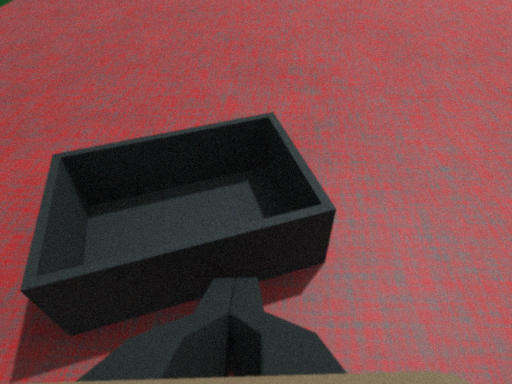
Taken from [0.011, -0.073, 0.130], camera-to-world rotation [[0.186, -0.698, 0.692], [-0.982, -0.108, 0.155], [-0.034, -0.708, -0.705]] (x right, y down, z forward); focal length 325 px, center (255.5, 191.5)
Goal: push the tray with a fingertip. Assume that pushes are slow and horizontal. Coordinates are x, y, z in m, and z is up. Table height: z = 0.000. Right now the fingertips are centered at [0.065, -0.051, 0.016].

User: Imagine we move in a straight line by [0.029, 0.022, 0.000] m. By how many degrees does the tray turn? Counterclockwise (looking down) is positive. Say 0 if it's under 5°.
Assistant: 0

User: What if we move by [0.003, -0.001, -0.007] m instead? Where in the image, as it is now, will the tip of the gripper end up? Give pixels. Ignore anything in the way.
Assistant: [242, 303]

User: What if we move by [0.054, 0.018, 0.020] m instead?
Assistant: [221, 163]

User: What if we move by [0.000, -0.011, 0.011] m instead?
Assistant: [264, 290]

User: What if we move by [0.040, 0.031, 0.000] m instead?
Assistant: [191, 211]

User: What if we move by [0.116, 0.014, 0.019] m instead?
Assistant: [256, 97]
